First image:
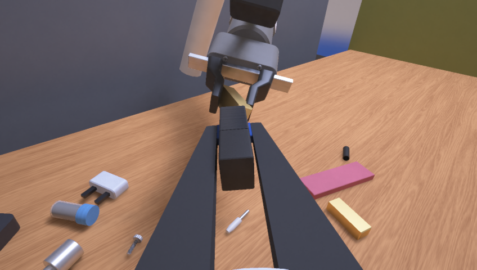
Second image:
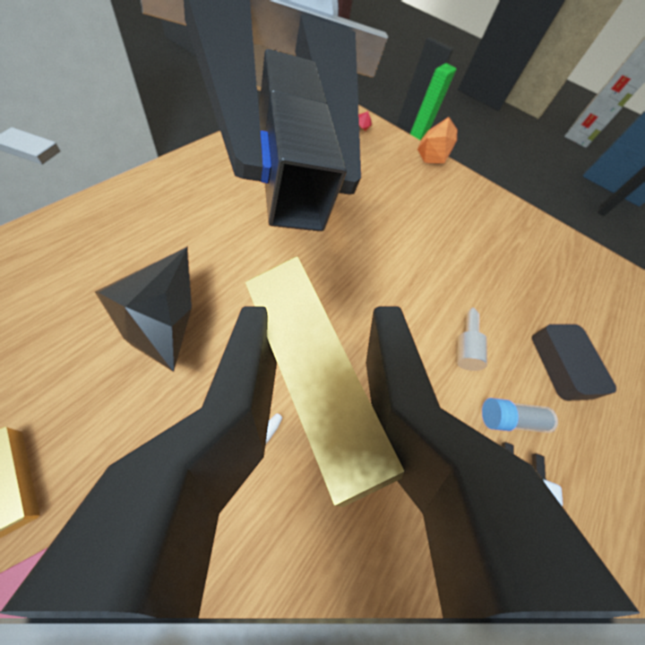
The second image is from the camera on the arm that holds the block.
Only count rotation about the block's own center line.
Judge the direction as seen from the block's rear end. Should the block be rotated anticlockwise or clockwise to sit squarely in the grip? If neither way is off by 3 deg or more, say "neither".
Clockwise
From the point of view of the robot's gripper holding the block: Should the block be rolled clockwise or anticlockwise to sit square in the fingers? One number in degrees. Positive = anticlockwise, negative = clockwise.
-11
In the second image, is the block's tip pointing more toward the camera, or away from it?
Away
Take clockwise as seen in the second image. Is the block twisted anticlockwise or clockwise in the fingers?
Anticlockwise
